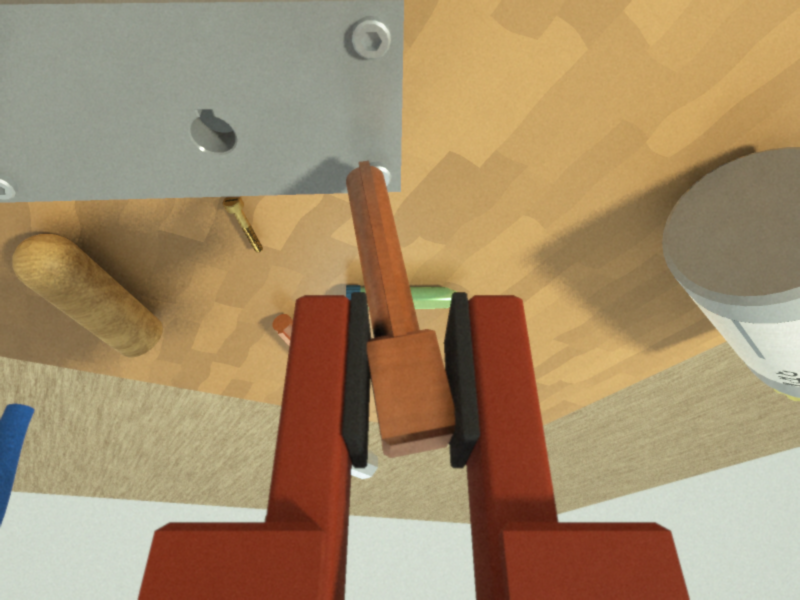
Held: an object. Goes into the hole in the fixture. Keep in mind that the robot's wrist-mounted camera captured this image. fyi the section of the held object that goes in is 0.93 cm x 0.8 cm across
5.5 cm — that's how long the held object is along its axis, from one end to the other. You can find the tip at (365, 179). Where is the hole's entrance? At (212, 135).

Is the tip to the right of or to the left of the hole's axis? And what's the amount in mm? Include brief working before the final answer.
Tip at (365, 179), hole at (212, 135)
Gap along the axis ≈ 6.2 mm
Pushed straight in, it lands at (364, 160)
Its miss has a component of 153.9 px right
Scale that way ≈ 5.0 px/mm
Offset = 153.9 / 5.0 = 30.8 mm
Final answer: right, 30.8 mm

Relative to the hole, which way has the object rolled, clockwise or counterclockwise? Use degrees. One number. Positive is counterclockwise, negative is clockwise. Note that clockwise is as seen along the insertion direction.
+1

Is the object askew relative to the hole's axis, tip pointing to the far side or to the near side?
near side

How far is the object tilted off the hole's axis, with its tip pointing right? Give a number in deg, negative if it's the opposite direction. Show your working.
Tip at (365, 179)
50 mm back along its center line: (413, 415)
If it were straight, that would be at (368, 408)
The difference has a component of 51.7 px right
At about 6.35 px/mm, that's 51.7 / 6.35 = 8.1 mm
Its tail end leans asin(8.1 / 50) = 9° that way, so its tip points left
Final answer: -9
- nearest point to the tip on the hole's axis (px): (207, 155)
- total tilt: 10°
